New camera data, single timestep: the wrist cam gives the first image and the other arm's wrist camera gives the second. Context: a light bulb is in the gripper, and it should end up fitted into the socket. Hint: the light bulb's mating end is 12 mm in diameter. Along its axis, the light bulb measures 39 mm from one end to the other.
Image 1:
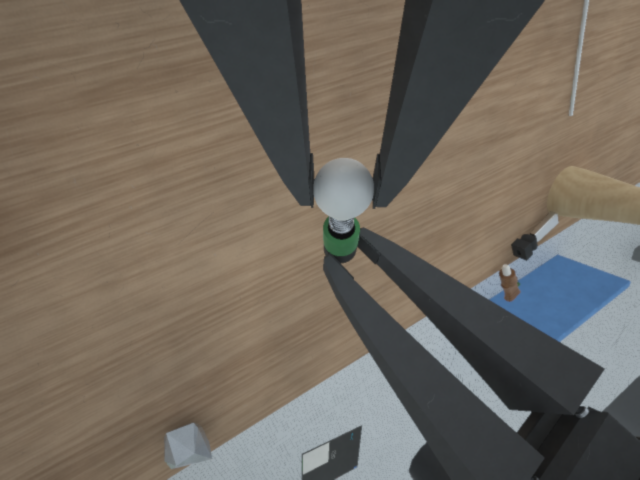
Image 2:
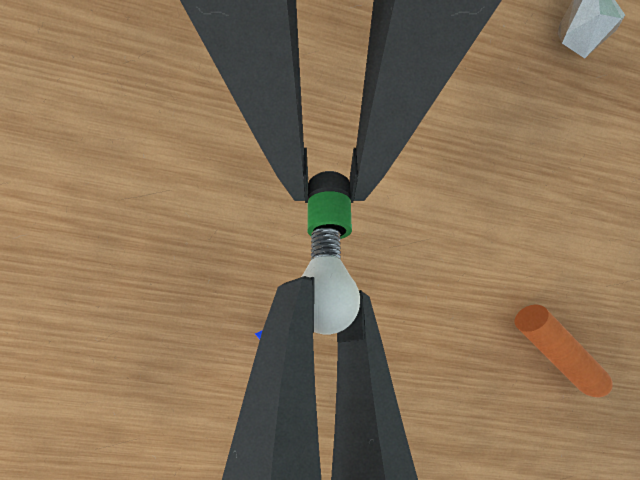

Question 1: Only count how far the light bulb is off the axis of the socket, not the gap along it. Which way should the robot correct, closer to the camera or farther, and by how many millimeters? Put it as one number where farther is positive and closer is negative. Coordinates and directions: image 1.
-2.4 mm

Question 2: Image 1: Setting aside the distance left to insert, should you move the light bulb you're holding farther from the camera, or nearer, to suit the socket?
Nearer

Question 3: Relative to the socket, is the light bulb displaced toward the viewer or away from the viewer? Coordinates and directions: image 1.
Away from the viewer
